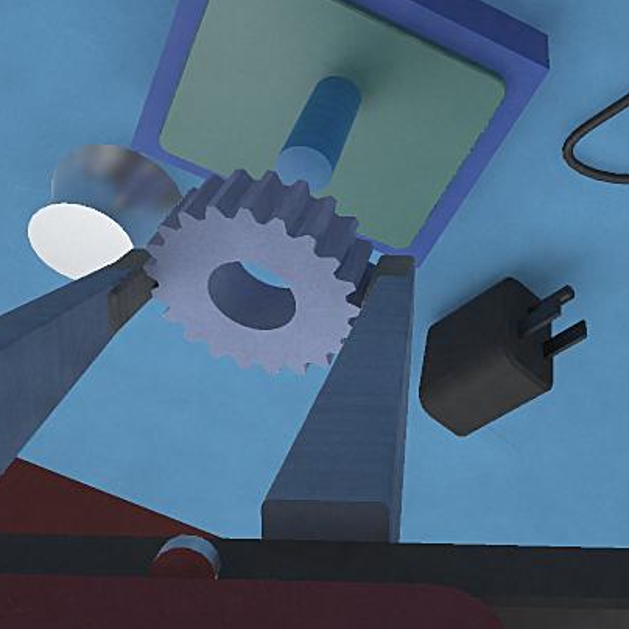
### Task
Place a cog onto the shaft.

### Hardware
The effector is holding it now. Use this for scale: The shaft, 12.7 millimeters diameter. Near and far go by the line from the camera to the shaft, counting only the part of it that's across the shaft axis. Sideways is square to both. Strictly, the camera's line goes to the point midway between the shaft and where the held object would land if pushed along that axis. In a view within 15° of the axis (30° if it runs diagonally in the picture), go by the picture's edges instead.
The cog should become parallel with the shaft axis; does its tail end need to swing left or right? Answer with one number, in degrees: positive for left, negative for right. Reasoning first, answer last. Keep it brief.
Leading end at (276, 255)
10 mm back along its center line: (253, 294)
If it were straight, that would be at (258, 295)
The difference has a component of 5.5 px left
At about 5.77 px/mm, that's 5.5 / 5.77 = 1.0 mm
Its tail end leans asin(1.0 / 10) = 6° that way, so its leading end points right
=> -6

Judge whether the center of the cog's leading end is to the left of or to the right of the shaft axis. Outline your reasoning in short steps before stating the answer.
Leading end at (276, 255), shaft at (303, 169)
Gap along the axis ≈ 27.0 mm
Pushed straight on, it lands at (313, 170)
Its miss has a component of 9.3 px right
Scale that way ≈ 4.58 px/mm
Offset = 9.3 / 4.58 = 2.0 mm
=> right
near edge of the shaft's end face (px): (313, 148)
